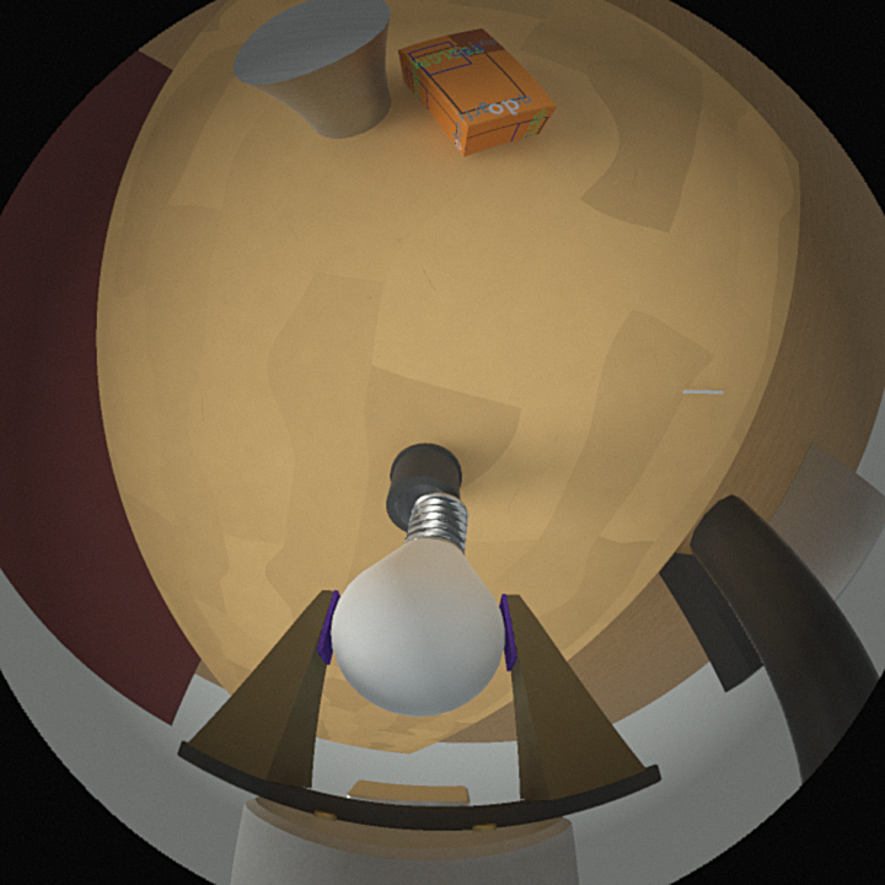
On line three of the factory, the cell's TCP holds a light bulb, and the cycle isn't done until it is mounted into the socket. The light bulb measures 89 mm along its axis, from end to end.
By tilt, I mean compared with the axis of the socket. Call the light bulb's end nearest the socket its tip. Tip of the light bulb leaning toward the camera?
Yes
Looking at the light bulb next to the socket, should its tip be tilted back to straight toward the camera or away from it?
Its tip should be tilted back away from the camera.
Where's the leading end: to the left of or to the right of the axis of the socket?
Right
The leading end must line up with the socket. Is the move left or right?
Left
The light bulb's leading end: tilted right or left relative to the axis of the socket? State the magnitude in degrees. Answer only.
7° right
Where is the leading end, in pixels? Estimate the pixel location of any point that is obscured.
(441, 511)
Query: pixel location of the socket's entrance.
(423, 508)
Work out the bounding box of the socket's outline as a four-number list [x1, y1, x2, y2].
[395, 484, 451, 529]
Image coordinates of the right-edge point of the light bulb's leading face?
(466, 514)
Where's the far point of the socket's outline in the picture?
(422, 529)
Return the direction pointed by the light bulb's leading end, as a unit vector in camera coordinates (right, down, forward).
[0.13, -0.57, 0.82]
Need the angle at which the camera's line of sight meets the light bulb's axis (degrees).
48
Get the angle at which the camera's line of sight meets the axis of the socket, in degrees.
37
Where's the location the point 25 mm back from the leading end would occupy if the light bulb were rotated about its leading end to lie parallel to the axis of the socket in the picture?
(440, 549)
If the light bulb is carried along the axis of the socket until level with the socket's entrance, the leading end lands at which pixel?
(441, 508)
